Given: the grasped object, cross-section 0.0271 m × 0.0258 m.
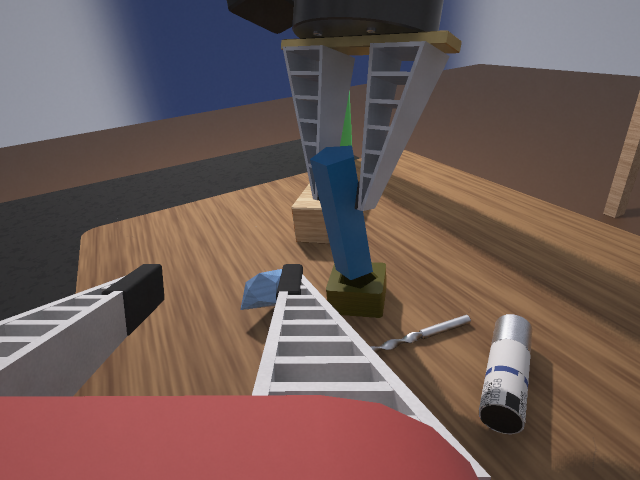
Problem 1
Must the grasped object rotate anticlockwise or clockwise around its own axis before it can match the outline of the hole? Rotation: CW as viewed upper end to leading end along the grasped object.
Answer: Anticlockwise
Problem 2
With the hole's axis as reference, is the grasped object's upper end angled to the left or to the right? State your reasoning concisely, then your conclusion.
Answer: Leading end at (355,266)
50 mm back along its center line: (343,207)
If it were straight, that would be at (351,202)
The difference has a component of 8.2 px to the left
At about 1.55 px/mm, that's 8.2 / 1.55 = 5.3 mm
Its upper end leans asin(5.3 / 50) = 6° that way, so its leading end points to the right
Final answer: Left
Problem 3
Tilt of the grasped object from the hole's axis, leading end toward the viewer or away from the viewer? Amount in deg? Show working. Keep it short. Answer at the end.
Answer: Leading end at (355,266)
50 mm back along its center line: (343,207)
If it were straight, that would be at (351,202)
The difference has a component of 3.3 px toward the viewer
At about 0.66 px/mm, that's 3.3 / 0.66 = 5.0 mm
Its upper end leans asin(5.0 / 50) = 6° that way, so its leading end points away from the viewer
Final answer: 6° away
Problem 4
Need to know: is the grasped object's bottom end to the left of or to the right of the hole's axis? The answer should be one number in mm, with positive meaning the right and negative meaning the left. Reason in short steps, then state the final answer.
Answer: Leading end at (355,266), hole at (356,276)
Gap along the axis ≈ 11.2 mm
Pushed straight in, it lands at (356,279)
Its miss has a component of 0.9 px to the left
Scale that way ≈ 1.37 px/mm
Offset = 0.9 / 1.37 = 0.7 mm
Final answer: -0.7
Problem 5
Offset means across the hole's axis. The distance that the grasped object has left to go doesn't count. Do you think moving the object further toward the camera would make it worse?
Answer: Yes
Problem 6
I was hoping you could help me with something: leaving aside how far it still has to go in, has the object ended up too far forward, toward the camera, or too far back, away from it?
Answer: forward
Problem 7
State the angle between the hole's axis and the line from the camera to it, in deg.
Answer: 55
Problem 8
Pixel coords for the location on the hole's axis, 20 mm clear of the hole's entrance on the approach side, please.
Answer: (355,253)
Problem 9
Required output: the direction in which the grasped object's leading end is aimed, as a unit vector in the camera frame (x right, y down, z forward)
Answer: [0.20, 0.80, 0.57]
